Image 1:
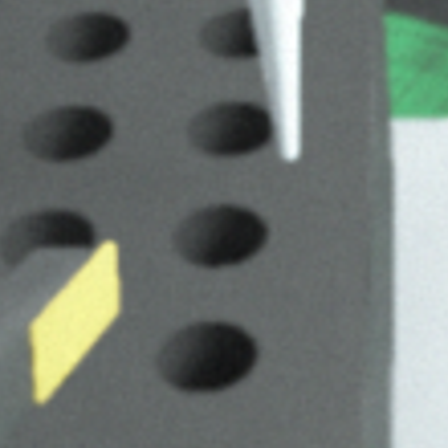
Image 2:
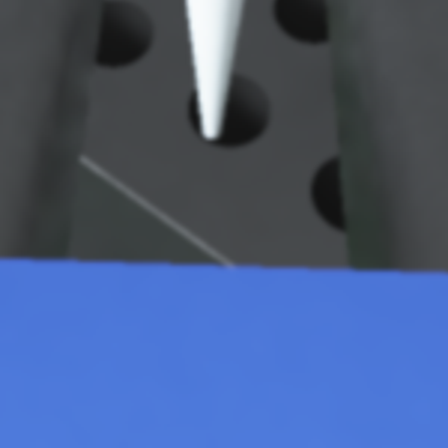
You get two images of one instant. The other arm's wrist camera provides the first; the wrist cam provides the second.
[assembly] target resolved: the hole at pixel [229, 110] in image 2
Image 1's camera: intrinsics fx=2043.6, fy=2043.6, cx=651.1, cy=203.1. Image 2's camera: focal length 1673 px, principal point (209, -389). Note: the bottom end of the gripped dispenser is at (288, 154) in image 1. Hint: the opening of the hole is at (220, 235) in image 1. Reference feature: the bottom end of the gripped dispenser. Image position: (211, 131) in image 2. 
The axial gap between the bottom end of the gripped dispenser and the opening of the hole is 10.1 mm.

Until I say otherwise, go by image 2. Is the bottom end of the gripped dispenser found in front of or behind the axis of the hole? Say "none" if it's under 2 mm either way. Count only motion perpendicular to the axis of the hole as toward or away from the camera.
In front
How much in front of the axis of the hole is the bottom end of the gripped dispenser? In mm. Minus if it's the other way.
+9.5
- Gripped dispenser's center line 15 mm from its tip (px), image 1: (279, 56)
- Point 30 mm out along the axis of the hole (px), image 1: (193, 43)
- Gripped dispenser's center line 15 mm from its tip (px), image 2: (213, 70)
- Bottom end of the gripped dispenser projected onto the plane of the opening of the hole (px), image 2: (210, 170)
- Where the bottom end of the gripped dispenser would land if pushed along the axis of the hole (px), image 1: (295, 215)
